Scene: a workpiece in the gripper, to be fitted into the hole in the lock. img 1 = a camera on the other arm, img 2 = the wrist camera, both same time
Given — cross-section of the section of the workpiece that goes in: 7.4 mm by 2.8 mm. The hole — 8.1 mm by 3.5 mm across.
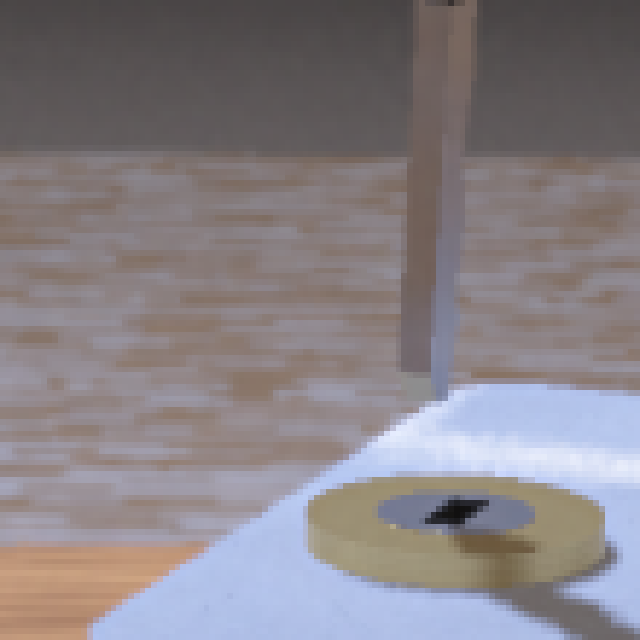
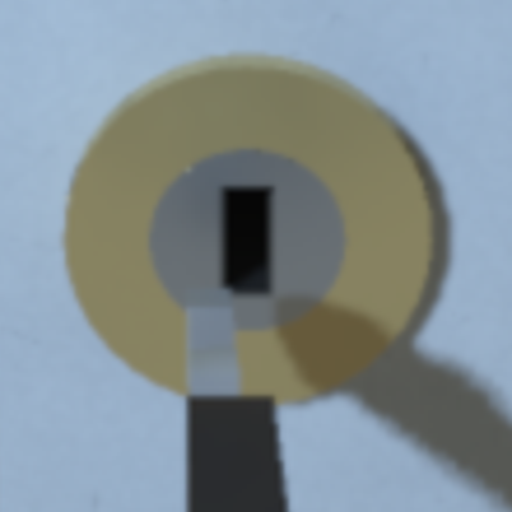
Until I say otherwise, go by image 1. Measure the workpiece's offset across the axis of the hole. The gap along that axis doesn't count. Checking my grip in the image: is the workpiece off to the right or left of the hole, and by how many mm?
Left, 2.6 mm
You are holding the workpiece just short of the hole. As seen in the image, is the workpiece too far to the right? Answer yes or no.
No
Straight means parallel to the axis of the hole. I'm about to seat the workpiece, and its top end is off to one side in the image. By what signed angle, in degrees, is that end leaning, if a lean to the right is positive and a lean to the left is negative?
2°
